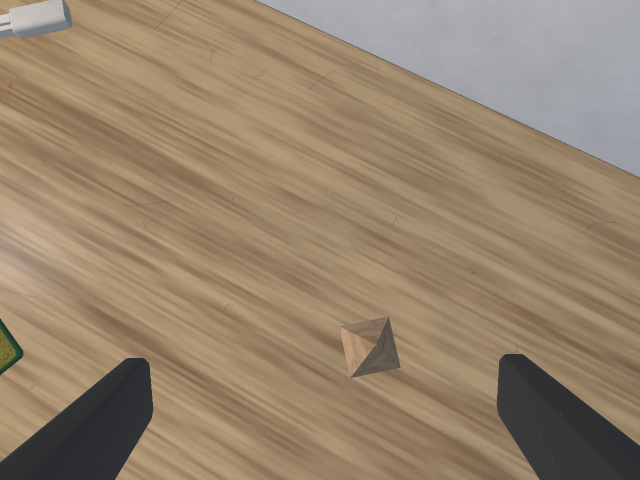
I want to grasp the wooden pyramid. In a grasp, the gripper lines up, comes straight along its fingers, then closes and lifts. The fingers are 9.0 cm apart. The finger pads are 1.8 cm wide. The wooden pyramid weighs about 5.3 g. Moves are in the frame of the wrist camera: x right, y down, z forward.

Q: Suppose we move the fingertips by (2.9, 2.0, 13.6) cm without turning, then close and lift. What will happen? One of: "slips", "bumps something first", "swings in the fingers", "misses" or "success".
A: success
